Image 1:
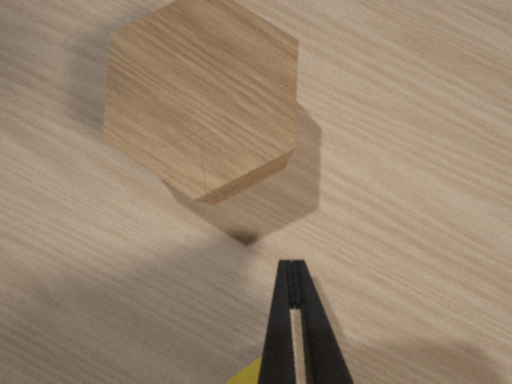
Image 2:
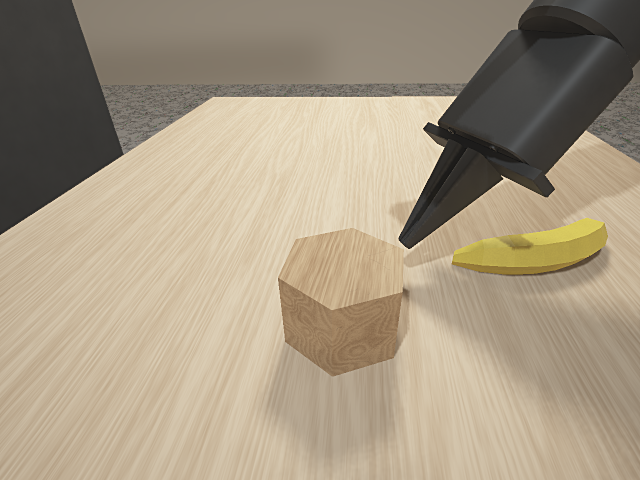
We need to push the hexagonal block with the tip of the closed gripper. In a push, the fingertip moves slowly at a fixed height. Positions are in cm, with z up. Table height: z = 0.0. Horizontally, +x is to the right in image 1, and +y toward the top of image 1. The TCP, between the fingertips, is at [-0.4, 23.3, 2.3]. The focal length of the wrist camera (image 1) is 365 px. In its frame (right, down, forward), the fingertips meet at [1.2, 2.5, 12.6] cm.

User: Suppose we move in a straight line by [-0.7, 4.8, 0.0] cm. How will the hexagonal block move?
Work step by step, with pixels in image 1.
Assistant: The push goes from [291, 263] to [270, 125].
In image 1, it goes mostly up.
The center of mass is at [211, 111].
The push's line passes right of the center of mass.
Pushing up, right of the center of mass, turns it counterclockwise.
Answer: It slides, and turns counterclockwise by about 20° (seen from above).

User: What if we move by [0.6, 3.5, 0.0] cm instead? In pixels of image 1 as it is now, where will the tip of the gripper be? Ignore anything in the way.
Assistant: [308, 163]

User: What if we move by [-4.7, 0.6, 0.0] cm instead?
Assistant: [156, 245]

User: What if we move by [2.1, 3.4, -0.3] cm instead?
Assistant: [347, 165]
